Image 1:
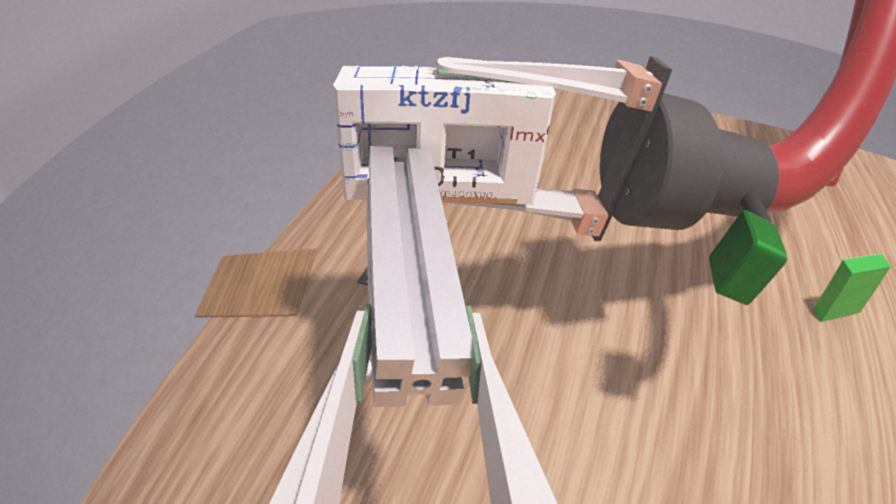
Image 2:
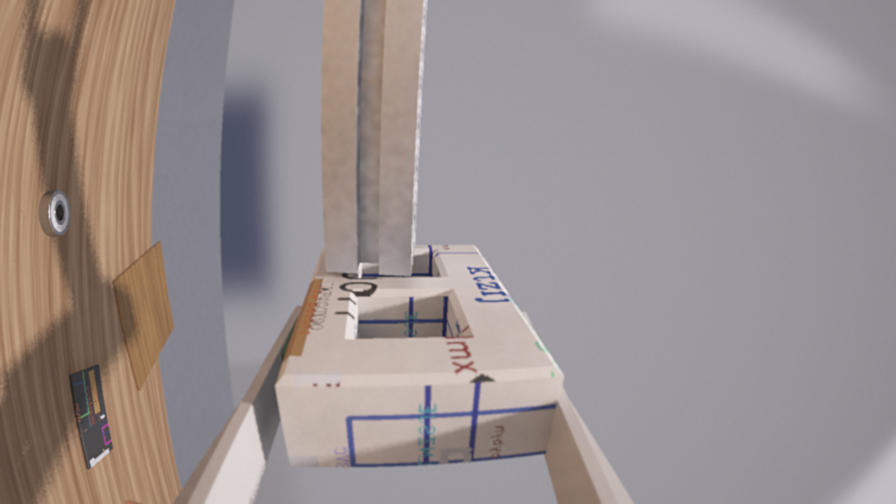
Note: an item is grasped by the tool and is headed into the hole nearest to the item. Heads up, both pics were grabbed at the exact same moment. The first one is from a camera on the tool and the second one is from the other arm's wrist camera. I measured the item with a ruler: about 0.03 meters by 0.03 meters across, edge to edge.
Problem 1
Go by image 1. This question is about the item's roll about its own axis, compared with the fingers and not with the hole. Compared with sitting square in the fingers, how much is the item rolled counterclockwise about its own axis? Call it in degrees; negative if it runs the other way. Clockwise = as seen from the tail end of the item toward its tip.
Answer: -7
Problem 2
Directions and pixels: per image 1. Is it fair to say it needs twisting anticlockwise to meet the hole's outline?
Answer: Yes
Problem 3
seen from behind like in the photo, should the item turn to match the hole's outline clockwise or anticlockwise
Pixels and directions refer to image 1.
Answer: anticlockwise
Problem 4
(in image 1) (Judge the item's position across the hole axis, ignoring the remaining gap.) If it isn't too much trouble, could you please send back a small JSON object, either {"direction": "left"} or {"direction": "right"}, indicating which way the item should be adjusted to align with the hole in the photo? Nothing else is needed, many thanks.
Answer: {"direction": "left"}
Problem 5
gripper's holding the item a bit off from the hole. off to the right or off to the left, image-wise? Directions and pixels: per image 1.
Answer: to the right
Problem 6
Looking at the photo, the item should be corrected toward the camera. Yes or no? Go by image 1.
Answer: Yes
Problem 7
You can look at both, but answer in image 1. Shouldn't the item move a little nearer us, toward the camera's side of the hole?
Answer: Yes
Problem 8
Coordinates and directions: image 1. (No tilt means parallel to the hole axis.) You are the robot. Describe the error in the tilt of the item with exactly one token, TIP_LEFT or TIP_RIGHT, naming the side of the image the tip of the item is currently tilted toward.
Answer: TIP_LEFT
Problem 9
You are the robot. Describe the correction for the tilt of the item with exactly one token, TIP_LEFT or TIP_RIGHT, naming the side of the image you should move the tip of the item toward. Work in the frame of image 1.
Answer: TIP_RIGHT
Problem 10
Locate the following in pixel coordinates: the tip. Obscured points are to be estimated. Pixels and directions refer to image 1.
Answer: (397, 172)
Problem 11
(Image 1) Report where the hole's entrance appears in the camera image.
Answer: (386, 151)
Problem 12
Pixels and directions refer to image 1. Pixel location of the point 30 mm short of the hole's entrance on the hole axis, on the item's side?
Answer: (380, 184)
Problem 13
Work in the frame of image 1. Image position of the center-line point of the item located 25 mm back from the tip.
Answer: (400, 201)
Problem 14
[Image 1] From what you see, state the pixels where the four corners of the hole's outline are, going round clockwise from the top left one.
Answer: (355, 125), (416, 125), (416, 177), (358, 176)
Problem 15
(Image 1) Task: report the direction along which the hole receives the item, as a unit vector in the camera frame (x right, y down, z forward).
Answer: [-0.02, -0.68, 0.73]
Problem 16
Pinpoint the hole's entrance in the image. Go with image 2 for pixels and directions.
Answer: (398, 261)
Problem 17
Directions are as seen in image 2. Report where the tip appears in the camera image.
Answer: (373, 255)
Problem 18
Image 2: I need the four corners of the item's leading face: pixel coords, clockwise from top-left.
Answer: (341, 238), (414, 241), (411, 276), (325, 271)
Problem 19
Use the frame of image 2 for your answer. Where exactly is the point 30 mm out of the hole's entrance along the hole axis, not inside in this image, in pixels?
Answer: (400, 186)
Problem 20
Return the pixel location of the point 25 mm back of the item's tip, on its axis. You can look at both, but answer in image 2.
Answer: (373, 191)
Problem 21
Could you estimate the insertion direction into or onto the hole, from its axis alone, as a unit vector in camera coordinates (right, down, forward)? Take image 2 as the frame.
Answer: [-0.04, 0.95, 0.30]
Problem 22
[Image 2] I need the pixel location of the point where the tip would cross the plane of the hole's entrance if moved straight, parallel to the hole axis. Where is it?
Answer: (373, 266)
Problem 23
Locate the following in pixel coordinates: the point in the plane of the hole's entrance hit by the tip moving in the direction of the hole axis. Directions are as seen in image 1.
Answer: (397, 168)
